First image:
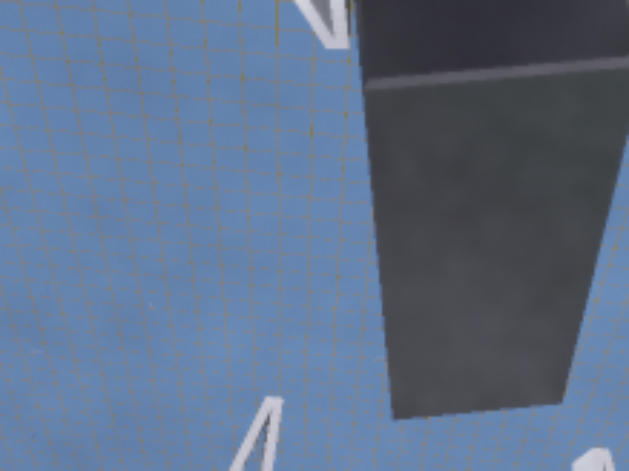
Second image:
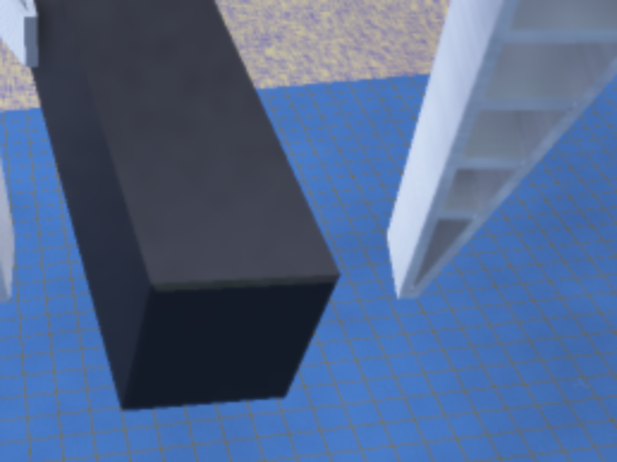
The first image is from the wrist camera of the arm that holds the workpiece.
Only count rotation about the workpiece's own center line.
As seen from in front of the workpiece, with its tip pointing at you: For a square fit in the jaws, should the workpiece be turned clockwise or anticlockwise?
anticlockwise
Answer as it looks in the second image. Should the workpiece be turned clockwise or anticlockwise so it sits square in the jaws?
anticlockwise
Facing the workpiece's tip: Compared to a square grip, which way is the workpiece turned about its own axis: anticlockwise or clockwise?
clockwise
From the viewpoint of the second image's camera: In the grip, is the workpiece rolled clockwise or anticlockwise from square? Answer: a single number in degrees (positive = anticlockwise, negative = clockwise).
-5
